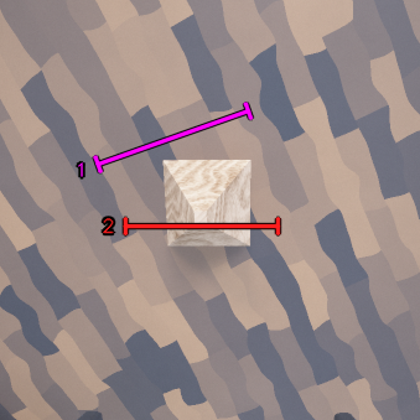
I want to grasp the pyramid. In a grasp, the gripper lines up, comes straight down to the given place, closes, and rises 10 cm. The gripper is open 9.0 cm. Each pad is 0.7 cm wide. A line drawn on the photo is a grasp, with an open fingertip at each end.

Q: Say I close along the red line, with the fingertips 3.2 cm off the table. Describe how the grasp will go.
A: It's held firmly, and lifts cleanly.
